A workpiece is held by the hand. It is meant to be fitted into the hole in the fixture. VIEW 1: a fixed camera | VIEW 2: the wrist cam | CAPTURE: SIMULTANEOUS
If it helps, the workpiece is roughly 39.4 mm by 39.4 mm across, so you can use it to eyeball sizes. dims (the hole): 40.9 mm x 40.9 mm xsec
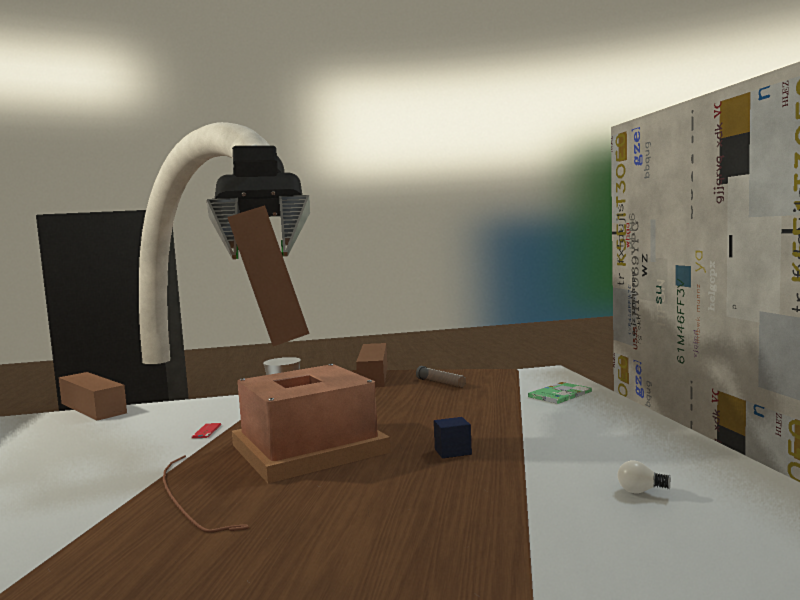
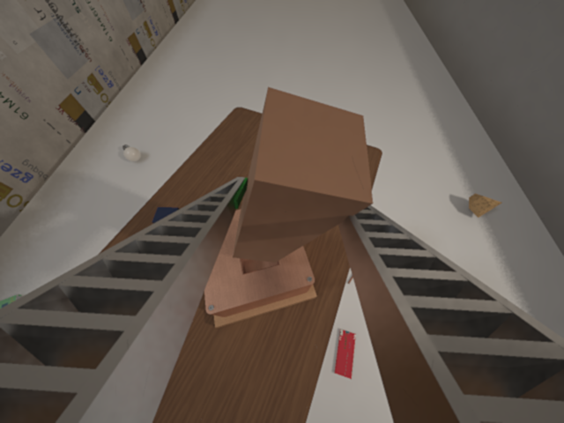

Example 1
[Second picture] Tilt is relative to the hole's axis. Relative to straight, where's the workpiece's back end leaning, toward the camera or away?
It's leaning toward the camera.

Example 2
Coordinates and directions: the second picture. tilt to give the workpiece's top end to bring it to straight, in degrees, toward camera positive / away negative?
-12°

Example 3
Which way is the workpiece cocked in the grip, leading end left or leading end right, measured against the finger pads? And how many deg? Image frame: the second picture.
15 deg left

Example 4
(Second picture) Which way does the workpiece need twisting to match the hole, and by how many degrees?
Counterclockwise, 19°

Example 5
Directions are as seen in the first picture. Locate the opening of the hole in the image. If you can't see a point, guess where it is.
(298, 380)

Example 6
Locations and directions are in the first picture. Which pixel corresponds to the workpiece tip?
(291, 339)

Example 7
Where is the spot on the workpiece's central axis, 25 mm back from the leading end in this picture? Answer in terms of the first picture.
(283, 317)

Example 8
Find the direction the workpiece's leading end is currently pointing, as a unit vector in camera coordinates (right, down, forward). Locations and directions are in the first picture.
[0.32, 0.95, 0.03]

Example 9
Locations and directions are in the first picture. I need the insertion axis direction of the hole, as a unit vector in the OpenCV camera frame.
[0.05, 0.99, 0.11]

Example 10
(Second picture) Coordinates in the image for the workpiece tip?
(257, 239)

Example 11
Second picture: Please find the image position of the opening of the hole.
(257, 251)

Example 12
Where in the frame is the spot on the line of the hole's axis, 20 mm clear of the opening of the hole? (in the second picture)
(255, 245)

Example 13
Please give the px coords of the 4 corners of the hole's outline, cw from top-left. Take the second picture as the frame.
(236, 239), (270, 231), (279, 263), (243, 273)

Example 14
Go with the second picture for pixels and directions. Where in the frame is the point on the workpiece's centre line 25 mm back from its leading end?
(261, 232)

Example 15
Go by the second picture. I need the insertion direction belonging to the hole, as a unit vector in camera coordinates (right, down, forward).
[-0.01, 0.50, 0.86]

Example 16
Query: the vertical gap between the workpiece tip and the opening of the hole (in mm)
44.5

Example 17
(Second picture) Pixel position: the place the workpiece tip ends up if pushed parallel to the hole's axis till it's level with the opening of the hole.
(260, 254)

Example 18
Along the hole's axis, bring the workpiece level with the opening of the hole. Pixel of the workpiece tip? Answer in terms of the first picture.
(294, 380)

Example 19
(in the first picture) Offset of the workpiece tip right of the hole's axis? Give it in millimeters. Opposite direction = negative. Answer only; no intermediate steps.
-3.9

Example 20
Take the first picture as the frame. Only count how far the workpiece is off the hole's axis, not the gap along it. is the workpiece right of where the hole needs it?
no
